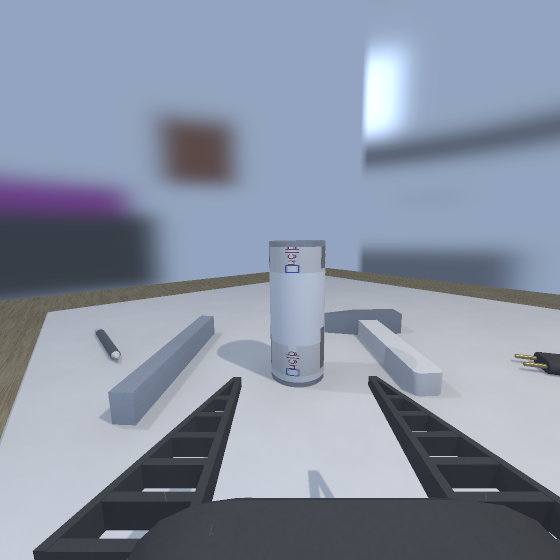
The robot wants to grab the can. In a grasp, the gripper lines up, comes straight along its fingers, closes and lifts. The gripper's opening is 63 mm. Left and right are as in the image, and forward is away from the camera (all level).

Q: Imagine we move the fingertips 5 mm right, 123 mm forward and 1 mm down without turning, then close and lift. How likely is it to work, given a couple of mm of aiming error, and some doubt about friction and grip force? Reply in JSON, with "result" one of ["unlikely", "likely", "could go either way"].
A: {"result": "could go either way"}
